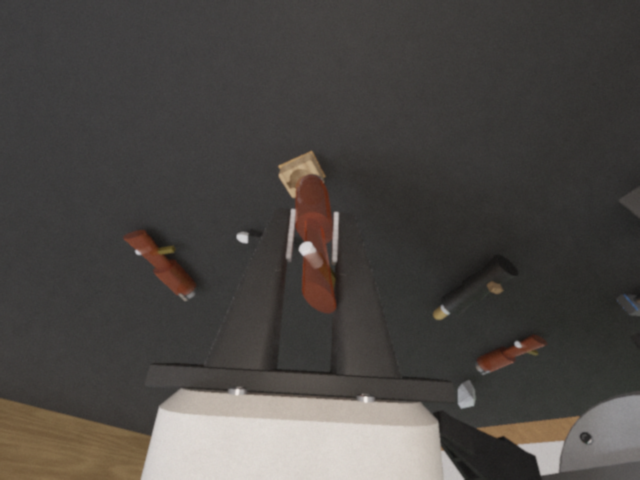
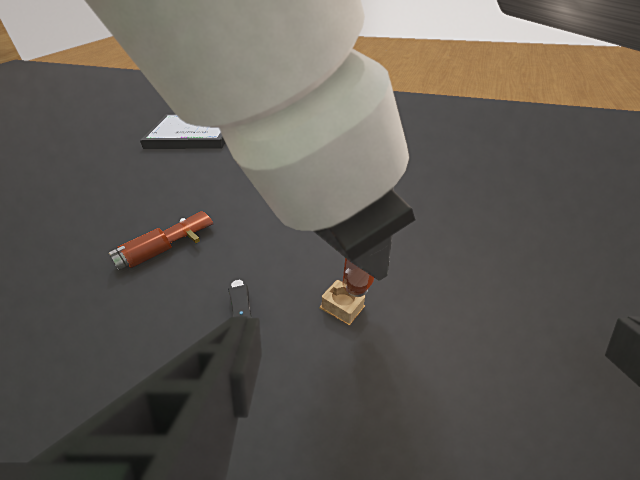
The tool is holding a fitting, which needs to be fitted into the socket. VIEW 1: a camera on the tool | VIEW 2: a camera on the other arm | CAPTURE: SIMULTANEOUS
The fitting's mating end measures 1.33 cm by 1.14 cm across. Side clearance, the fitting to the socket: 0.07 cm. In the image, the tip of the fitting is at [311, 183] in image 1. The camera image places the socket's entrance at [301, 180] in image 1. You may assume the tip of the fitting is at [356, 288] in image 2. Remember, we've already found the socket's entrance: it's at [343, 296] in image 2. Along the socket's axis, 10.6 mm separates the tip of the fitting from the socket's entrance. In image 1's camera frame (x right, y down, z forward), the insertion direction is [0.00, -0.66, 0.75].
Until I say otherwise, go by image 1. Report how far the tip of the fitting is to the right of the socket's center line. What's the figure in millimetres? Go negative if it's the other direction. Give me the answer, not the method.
5.3
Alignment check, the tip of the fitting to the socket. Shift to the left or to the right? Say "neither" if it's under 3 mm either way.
Left
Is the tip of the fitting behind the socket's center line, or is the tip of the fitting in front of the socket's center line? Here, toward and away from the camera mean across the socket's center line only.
In front
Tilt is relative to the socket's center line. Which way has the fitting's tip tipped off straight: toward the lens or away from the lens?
Toward the lens, by 2°.
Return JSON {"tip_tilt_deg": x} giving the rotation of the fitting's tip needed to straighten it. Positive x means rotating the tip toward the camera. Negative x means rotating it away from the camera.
{"tip_tilt_deg": -2}
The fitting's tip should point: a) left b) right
b
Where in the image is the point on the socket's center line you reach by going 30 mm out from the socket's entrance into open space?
[297, 213]
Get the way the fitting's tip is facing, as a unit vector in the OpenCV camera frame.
[-0.06, -0.68, 0.73]
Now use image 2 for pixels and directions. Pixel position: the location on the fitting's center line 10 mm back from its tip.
[358, 276]
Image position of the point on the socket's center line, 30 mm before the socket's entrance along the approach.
[347, 258]
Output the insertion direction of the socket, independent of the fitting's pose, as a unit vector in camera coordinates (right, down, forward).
[-0.02, 0.73, 0.68]
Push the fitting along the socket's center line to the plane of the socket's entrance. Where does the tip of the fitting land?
[355, 301]
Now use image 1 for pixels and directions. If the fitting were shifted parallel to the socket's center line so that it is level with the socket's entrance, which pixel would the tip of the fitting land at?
[312, 173]
